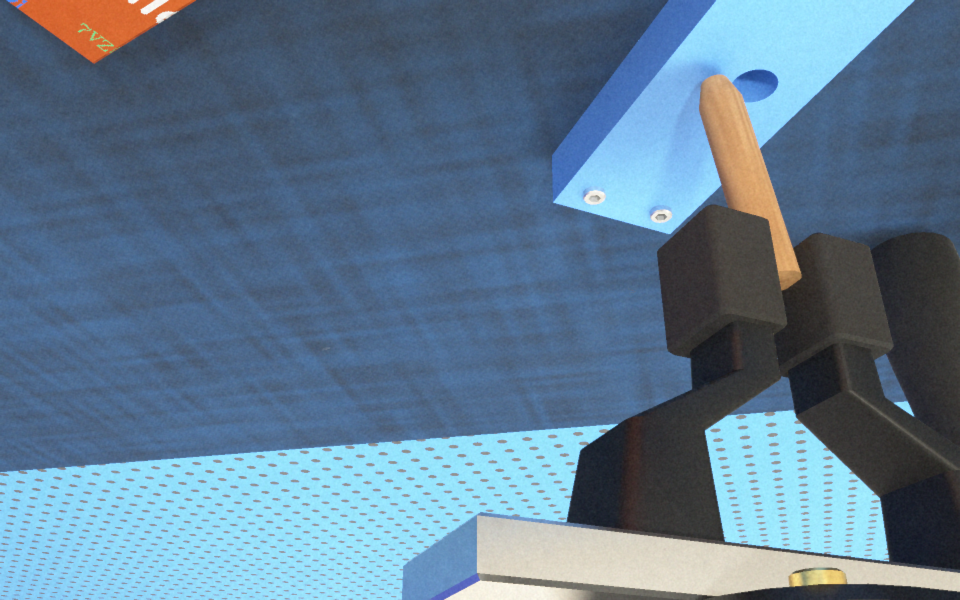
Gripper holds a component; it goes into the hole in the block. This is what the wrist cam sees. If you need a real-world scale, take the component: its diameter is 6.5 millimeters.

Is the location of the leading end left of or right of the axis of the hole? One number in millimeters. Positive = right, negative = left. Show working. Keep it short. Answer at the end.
Leading end at (714, 83), hole at (754, 86)
Gap along the axis ≈ 1.7 mm
Pushed straight in, it lands at (713, 75)
Its miss has a component of 38.8 px left
Scale that way ≈ 6.87 px/mm
Offset = 38.8 / 6.87 = 5.6 mm
Answer: -5.6

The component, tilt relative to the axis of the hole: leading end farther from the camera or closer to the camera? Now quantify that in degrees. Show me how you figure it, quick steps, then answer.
Leading end at (714, 83)
20 mm back along its center line: (749, 194)
If it were straight, that would be at (730, 189)
The difference has a component of 10.2 px farther from the camera
At about 4.21 px/mm, that's 10.2 / 4.21 = 2.4 mm
Its back end leans asin(2.4 / 20) = 7° that way, so its leading end points closer to the camera
Answer: closer, 7 degrees

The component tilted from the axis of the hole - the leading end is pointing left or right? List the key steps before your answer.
Leading end at (714, 83)
20 mm back along its center line: (749, 194)
If it were straight, that would be at (730, 189)
The difference has a component of 18.0 px right
At about 7.43 px/mm, that's 18.0 / 7.43 = 2.4 mm
Its back end leans asin(2.4 / 20) = 7° that way, so its leading end points left
Answer: left

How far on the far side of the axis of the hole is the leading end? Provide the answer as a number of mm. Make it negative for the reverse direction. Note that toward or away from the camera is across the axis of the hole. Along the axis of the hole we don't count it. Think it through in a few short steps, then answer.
Leading end at (714, 83), hole at (754, 86)
Gap along the axis ≈ 1.7 mm
Pushed straight in, it lands at (713, 75)
Its miss has a component of 19.6 px closer to the camera
Scale that way ≈ 4.51 px/mm
Offset = 19.6 / 4.51 = 4.3 mm
Answer: -4.3

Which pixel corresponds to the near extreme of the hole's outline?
(751, 70)

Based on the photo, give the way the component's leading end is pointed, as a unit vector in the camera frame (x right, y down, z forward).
[-0.14, -0.89, 0.44]

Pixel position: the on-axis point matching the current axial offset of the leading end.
(755, 94)
